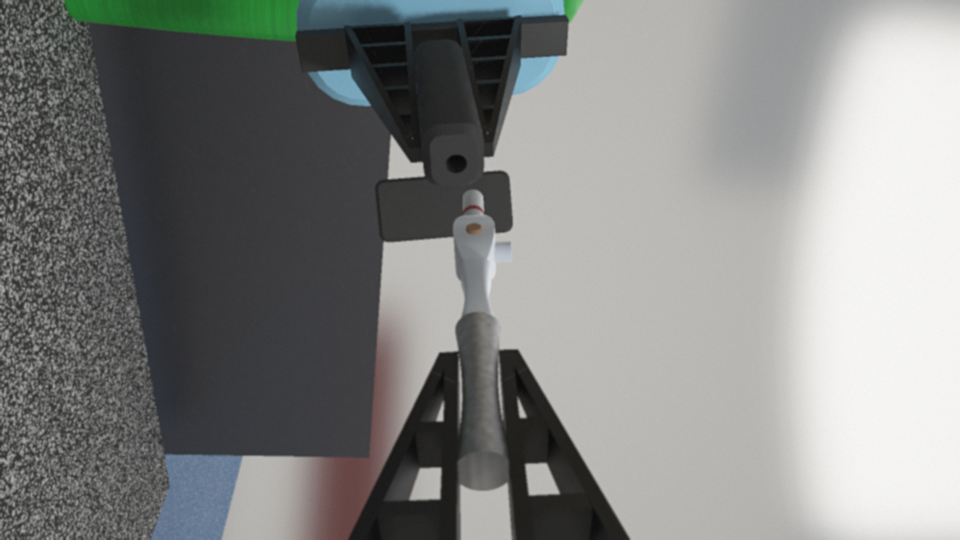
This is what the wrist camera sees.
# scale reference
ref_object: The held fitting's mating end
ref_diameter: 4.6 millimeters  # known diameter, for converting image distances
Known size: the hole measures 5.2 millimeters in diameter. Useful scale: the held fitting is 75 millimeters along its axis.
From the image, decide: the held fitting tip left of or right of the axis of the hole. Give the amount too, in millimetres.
Right, 2.3 mm

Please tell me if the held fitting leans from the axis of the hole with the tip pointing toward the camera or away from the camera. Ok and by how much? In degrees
Away, 6.7°

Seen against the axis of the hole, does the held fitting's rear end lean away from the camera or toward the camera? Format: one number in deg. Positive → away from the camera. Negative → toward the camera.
-6.7

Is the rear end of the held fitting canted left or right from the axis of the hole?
Left

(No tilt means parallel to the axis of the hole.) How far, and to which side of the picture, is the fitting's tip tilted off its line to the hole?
3.9° to the right

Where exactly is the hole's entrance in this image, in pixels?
(456, 163)

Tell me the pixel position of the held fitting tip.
(472, 198)

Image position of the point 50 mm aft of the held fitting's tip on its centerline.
(478, 342)

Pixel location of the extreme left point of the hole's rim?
(445, 165)

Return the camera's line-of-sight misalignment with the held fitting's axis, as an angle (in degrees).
26.8°

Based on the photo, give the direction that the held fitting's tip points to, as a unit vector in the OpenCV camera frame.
[-0.03, -0.54, 0.84]

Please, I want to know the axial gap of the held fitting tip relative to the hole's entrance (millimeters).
15.9 mm

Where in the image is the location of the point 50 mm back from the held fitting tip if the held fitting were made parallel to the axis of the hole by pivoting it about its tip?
(503, 365)

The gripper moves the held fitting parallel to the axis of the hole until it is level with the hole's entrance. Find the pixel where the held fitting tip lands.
(465, 162)

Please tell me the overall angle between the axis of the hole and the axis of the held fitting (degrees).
7.7°
